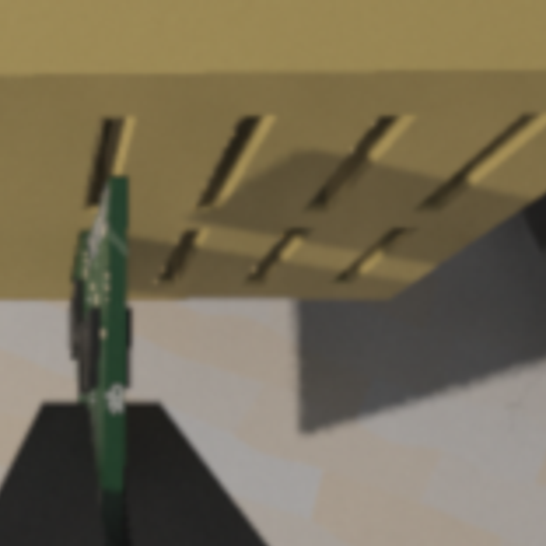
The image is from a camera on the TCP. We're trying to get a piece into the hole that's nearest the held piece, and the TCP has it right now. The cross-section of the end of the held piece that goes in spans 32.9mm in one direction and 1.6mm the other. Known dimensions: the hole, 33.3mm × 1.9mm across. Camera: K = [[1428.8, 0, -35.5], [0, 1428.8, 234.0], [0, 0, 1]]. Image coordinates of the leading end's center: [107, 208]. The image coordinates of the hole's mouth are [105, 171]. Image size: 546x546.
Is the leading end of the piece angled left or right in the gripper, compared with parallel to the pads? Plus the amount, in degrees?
right, 2°
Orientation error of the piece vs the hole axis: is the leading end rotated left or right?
right
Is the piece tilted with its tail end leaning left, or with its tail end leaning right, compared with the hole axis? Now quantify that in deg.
left, 2°
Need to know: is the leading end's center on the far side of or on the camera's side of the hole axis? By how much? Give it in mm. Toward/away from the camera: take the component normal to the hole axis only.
camera's side, 3.4 mm
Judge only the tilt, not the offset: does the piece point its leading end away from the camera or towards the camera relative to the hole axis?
towards
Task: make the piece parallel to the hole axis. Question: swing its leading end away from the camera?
yes
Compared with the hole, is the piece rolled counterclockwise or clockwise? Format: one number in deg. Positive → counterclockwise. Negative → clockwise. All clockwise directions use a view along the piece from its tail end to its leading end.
0
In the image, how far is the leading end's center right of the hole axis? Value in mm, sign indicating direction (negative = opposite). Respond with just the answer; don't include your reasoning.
0.1
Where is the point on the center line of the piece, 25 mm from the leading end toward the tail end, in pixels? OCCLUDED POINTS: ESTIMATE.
[100, 484]
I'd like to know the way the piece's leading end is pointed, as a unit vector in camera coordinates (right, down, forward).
[0.04, -0.99, 0.15]
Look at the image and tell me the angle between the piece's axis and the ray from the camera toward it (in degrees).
80°
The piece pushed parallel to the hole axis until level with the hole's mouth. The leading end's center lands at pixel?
[106, 161]
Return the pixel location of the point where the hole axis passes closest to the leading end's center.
[106, 216]
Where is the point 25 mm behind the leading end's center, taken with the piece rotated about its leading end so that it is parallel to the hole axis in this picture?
[112, 484]
